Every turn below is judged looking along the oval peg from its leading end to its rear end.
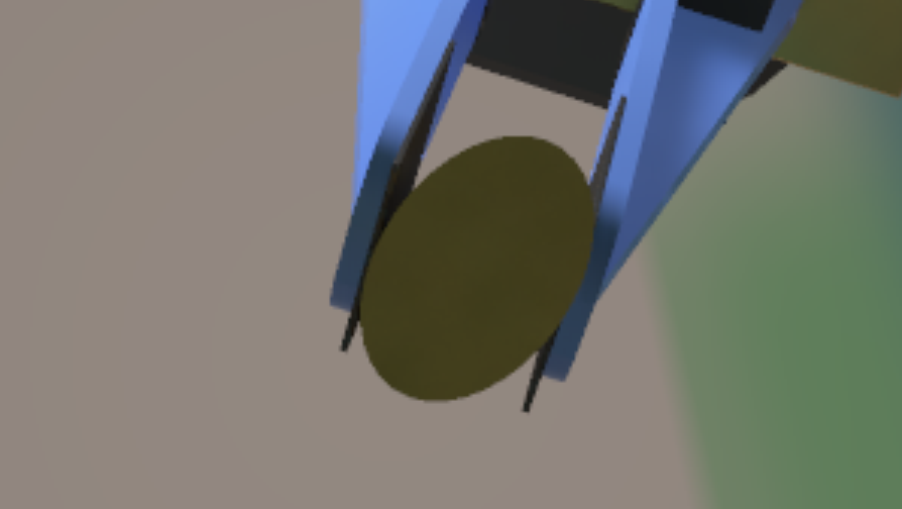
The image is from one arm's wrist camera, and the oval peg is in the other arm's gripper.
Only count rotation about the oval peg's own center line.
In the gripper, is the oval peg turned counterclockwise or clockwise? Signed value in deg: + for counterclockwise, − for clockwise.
-17
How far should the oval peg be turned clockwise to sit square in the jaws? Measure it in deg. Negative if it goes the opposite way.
-17
